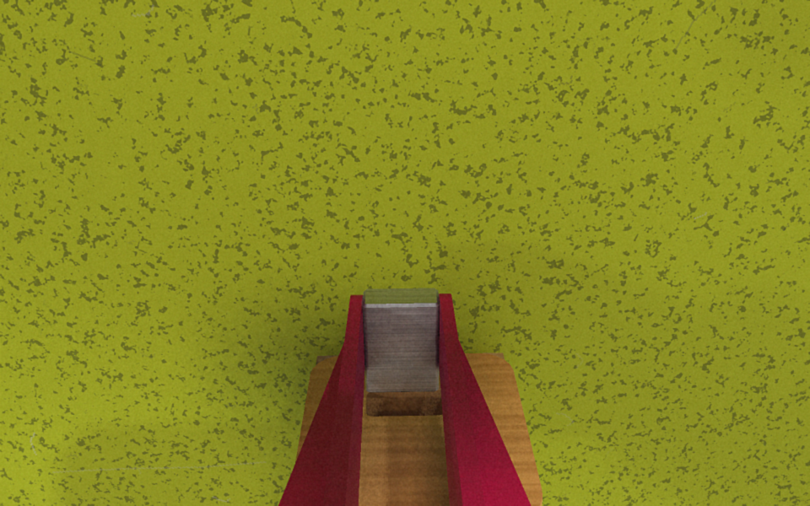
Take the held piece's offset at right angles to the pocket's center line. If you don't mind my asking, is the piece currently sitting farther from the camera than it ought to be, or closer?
closer

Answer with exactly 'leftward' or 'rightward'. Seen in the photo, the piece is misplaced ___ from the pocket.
leftward

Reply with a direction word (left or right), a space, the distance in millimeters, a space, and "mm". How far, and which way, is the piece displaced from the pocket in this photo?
left 0.6 mm
